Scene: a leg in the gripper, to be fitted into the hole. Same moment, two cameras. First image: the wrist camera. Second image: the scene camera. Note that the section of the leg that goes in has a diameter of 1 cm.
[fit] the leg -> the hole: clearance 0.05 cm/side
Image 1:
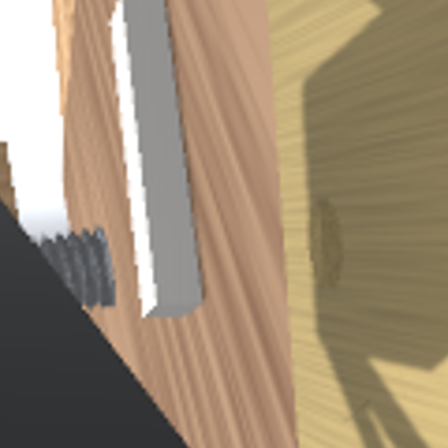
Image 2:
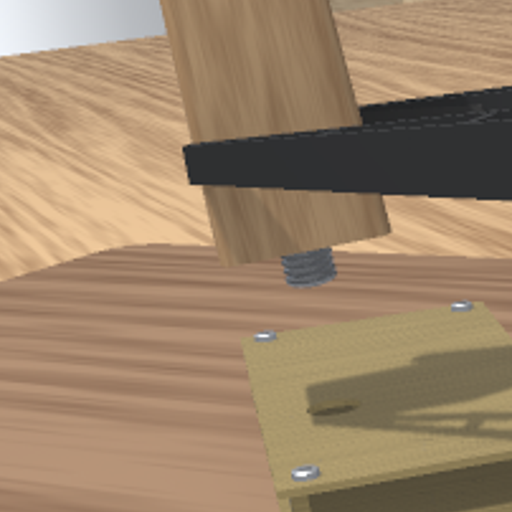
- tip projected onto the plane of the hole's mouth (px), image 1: x=326, y=257
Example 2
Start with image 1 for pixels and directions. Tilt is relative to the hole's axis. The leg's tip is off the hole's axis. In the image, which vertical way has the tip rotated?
Up
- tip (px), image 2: x=312, y=279
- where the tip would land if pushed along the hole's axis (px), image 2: x=337, y=408
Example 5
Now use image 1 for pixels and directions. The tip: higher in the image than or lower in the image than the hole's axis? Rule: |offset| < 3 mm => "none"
none
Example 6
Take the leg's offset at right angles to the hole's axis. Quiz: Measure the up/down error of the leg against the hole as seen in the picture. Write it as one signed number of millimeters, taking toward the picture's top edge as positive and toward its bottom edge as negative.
-1.6 mm
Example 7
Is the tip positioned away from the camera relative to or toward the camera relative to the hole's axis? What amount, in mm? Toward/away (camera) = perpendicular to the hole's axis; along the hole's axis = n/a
toward, 0.3 mm
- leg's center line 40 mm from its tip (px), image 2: x=258, y=65
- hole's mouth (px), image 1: x=324, y=243
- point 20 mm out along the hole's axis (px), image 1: x=154, y=250
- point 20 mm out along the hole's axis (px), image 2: x=315, y=306
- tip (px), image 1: x=108, y=266
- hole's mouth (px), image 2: x=334, y=407
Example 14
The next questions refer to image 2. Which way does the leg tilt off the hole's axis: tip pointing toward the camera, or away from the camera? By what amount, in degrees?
away, 6°
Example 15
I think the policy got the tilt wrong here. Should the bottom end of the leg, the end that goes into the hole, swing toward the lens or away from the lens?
toward
